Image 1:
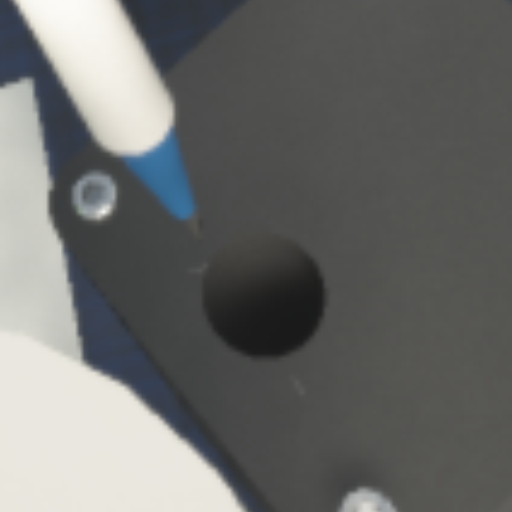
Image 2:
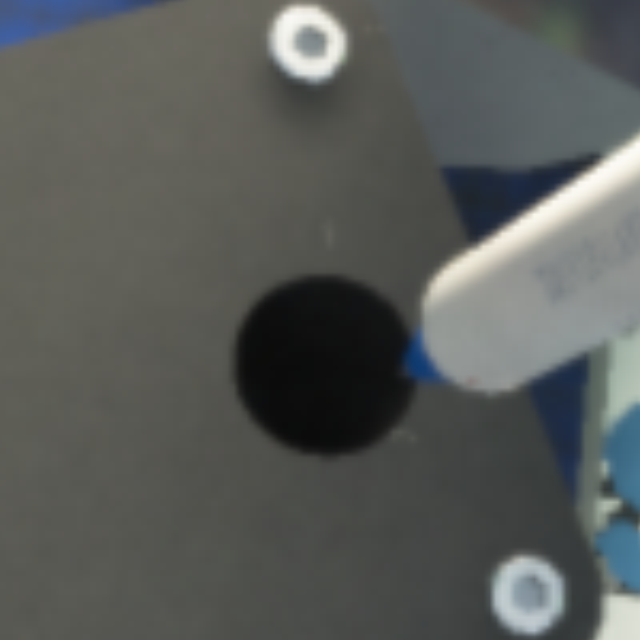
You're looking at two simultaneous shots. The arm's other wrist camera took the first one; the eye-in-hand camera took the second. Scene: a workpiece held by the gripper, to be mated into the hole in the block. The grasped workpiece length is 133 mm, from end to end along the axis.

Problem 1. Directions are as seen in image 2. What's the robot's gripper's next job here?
Swing the workpiece's rear end 5° up in the image, pivoting on its leading end. Move the workpiece 2.9 mm left and 2.1 mm up in the image. Then guide it straight in.
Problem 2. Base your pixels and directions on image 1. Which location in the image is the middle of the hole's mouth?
(262, 293)
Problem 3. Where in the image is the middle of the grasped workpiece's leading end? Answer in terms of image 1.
(199, 236)
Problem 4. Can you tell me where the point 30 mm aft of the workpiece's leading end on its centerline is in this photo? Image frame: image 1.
(85, 32)
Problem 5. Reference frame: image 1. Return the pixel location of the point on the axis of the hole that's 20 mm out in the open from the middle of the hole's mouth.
(192, 183)
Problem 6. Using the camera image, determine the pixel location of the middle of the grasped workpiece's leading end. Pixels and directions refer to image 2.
(406, 372)
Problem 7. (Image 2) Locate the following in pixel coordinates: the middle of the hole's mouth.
(326, 365)
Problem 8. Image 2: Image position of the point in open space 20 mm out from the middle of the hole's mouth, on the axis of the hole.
(417, 287)
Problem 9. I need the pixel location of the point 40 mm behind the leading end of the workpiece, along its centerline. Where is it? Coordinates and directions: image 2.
(604, 255)
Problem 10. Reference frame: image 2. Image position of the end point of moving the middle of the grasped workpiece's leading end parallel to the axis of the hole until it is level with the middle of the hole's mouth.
(368, 402)
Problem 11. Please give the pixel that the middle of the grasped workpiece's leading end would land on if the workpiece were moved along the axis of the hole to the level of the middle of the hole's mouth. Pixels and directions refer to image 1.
(228, 280)
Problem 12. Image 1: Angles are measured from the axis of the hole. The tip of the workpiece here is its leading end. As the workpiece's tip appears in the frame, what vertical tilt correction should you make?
Tip tilted up
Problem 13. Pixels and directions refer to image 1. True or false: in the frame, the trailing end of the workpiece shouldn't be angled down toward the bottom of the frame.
False
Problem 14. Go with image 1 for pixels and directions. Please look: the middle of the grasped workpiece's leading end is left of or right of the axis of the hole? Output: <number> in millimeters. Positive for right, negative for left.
-2.9
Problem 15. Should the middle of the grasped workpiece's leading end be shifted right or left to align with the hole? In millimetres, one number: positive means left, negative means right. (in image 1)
-2.9
